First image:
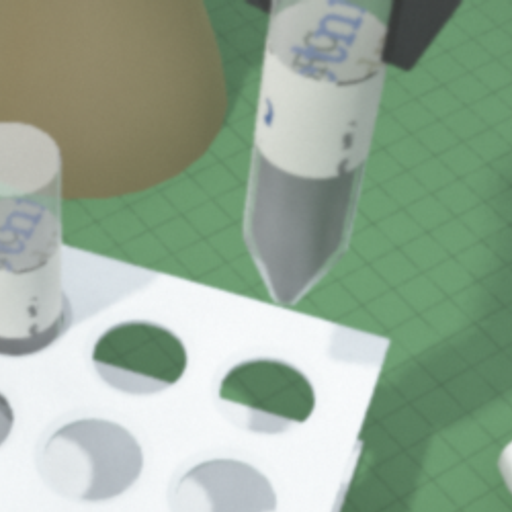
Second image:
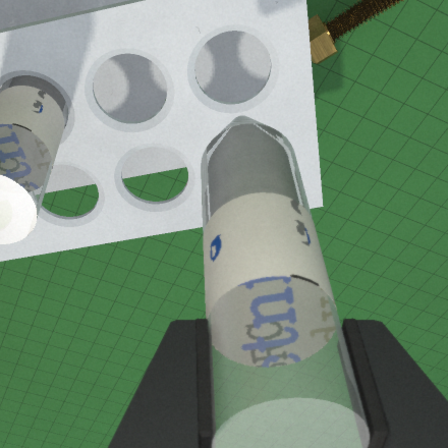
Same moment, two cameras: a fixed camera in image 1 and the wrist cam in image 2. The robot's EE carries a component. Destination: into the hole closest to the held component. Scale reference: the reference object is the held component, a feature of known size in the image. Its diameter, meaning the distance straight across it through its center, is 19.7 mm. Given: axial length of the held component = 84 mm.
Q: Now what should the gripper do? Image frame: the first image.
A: It's lined up and straight, so guide it straight in.
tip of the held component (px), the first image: (285, 296)
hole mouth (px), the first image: (268, 390)
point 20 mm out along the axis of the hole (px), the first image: (278, 329)
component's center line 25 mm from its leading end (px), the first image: (300, 205)
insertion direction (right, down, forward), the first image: [-0.03, 0.55, 0.83]
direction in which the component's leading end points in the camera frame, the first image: [-0.03, 0.55, 0.83]
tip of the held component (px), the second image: (241, 125)
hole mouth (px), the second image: (233, 71)
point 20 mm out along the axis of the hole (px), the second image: (238, 105)
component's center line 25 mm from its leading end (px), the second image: (251, 186)
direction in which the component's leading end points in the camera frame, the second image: [0.00, -0.65, 0.76]
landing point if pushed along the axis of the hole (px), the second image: (233, 70)
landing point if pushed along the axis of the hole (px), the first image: (269, 390)
